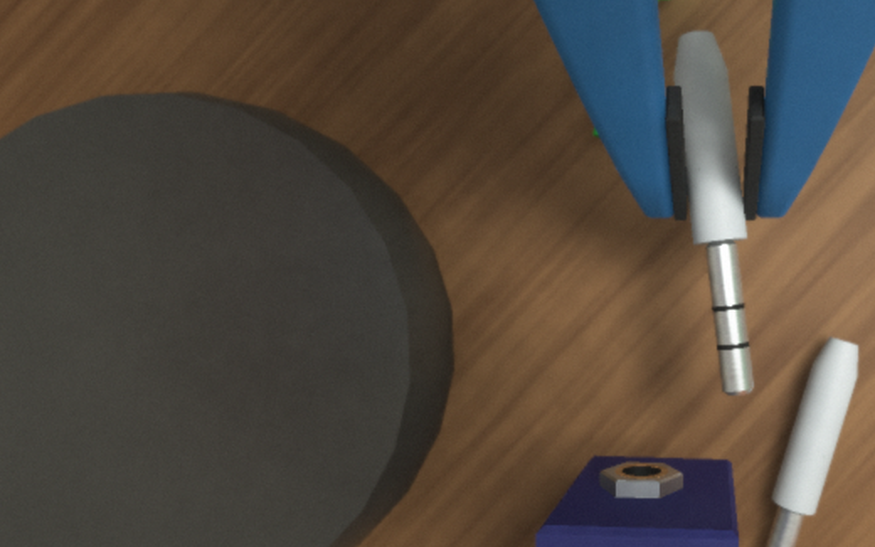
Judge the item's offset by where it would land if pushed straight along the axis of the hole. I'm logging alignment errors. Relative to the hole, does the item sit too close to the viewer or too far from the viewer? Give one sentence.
It sits too far from the viewer.
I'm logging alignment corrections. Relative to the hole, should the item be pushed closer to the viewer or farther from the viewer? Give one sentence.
It should be pushed closer to the viewer.
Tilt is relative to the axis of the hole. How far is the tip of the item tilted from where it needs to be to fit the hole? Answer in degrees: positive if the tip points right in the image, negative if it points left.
+8°
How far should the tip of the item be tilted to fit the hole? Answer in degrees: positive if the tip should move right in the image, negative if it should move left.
-8°
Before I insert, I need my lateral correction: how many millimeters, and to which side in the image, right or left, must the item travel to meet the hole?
17.3 mm, left
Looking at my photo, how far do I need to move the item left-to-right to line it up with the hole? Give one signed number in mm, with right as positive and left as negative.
-17.3 mm
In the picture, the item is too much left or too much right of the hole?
Too much right
